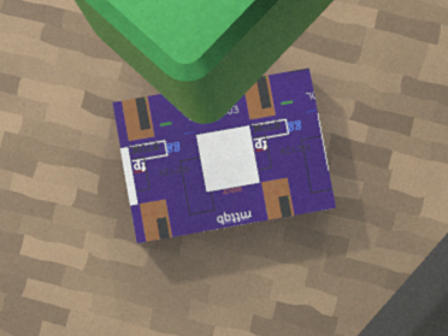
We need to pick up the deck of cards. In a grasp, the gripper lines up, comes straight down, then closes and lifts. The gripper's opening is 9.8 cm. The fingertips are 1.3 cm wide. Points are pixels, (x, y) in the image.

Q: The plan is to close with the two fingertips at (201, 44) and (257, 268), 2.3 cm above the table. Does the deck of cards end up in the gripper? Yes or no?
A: No
